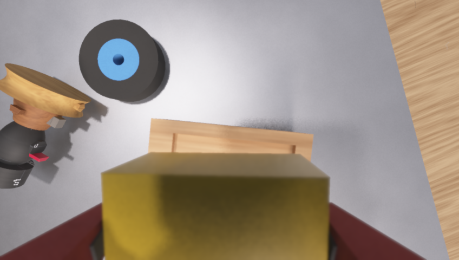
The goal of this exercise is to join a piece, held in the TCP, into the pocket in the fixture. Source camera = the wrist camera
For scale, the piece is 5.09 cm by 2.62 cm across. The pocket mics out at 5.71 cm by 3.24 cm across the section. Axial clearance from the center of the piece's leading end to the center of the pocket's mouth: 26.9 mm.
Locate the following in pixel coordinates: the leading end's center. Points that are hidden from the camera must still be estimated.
(223, 190)
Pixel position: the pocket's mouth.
(231, 173)
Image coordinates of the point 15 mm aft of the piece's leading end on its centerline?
(218, 208)
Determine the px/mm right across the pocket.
2.2
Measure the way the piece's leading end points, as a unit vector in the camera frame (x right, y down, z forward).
[0.07, -0.08, 0.99]
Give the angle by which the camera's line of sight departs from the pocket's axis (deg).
13
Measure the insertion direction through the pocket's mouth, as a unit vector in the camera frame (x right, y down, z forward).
[0.00, -0.03, 1.00]
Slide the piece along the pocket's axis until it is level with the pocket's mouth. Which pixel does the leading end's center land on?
(225, 173)
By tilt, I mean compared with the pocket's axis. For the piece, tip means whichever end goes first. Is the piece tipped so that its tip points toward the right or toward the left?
Its tip points toward the right.
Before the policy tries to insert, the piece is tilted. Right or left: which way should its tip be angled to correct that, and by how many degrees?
Left, 4 degrees
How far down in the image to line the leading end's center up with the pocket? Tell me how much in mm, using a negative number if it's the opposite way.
+0.3
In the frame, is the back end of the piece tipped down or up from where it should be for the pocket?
down
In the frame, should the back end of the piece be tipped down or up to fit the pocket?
up
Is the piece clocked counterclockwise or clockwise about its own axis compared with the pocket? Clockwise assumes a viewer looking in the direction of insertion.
counterclockwise
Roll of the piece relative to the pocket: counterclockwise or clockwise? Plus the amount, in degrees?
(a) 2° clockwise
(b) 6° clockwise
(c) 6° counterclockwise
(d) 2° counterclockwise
c
